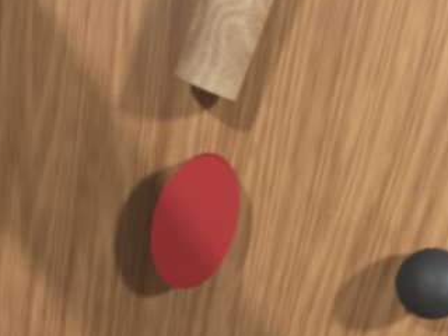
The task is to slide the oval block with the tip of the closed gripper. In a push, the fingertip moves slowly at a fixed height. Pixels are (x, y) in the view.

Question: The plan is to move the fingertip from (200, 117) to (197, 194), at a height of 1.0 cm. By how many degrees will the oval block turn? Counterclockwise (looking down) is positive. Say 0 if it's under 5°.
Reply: 0
